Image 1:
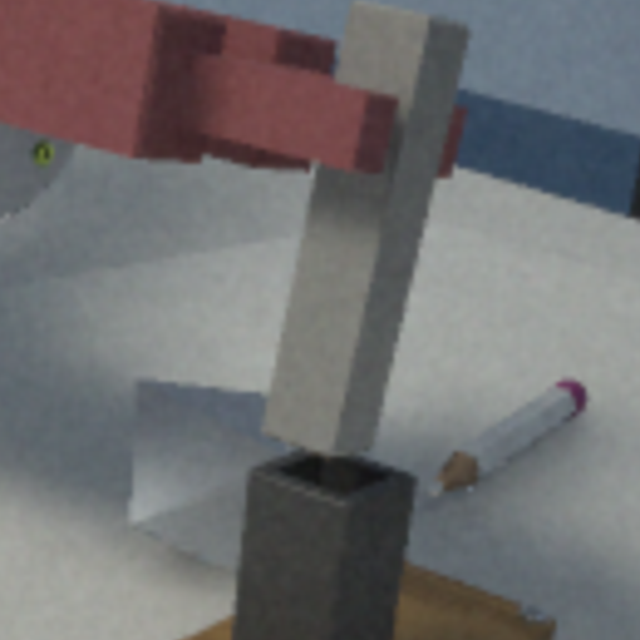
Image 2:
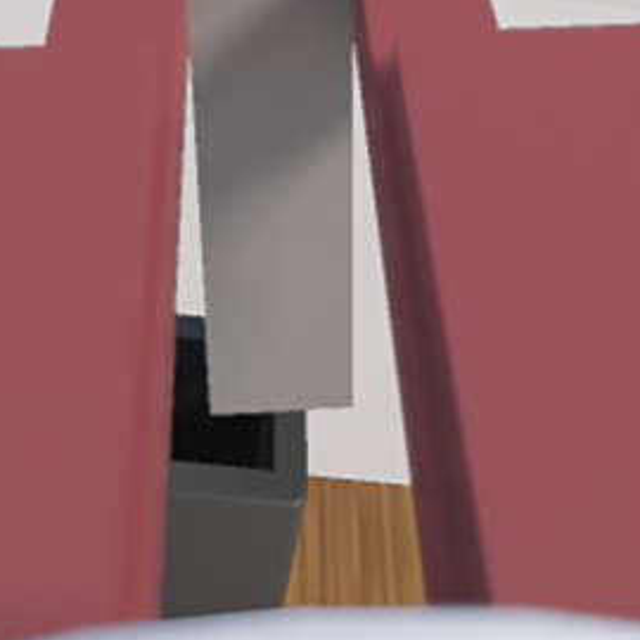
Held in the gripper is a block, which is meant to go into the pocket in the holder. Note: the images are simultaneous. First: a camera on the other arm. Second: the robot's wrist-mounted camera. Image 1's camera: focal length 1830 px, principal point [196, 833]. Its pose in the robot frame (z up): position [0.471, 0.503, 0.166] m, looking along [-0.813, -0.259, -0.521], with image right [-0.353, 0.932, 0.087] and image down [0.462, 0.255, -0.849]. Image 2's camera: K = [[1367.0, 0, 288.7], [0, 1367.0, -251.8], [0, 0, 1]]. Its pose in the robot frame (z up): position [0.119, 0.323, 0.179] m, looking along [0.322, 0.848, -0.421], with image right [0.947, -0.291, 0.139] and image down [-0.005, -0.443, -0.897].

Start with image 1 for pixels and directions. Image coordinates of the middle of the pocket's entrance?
[334, 472]
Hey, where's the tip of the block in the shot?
[316, 444]
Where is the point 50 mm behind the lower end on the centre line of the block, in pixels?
[381, 149]
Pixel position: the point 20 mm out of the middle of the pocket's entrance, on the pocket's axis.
[348, 364]
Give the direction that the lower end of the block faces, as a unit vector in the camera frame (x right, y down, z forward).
[-0.19, 0.89, 0.41]
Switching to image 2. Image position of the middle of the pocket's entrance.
[203, 398]
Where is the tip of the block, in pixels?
[280, 357]
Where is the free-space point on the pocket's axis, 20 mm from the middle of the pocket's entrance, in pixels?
[224, 265]
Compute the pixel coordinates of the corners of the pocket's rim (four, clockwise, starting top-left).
[138, 331], [276, 346], [274, 471], [122, 456]
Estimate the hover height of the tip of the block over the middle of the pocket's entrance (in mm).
7.2 mm
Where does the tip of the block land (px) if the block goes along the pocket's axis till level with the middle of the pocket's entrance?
[271, 403]
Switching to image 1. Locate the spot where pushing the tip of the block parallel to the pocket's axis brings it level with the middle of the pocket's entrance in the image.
[311, 482]
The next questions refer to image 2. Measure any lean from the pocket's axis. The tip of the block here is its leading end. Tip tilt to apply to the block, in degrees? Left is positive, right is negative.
+9°
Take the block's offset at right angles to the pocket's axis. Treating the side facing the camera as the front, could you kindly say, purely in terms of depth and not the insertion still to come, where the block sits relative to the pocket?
Behind it
